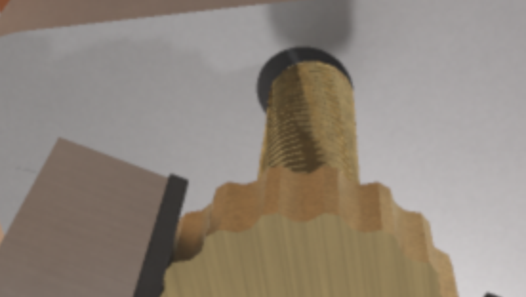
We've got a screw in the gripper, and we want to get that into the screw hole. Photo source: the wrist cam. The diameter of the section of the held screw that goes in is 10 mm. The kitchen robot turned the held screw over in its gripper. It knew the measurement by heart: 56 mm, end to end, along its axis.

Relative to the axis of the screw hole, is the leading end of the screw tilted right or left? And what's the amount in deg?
3° left
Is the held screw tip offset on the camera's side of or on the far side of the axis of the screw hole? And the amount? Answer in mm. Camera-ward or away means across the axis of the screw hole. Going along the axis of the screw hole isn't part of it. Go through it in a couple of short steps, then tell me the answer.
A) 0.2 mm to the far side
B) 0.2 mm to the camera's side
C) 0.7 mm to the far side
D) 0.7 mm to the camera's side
Leading end at [311, 101], screw hole at [304, 91]
Gap along the axis ≈ 3.5 mm
Pushed straight in, it lands at [313, 87]
Its miss has a component of 5.6 px towards the camera
Scale that way ≈ 7.68 px/mm
Offset = 5.6 / 7.68 = 0.7 mm
=> D
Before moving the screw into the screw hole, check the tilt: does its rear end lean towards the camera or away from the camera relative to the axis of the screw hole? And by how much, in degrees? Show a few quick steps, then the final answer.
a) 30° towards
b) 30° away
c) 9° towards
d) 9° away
If it were straight, the screw would be seen about 28° from end-on
It's seen about 19° from end-on
Its rear end leans 28 - 19 = 9° towards the camera, so its leading end points away from the camera
=> c
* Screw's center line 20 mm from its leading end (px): [308, 169]
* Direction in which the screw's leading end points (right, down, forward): [-0.01, -0.46, 0.89]
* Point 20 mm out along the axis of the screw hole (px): [287, 181]
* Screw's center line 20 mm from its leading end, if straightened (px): [294, 195]
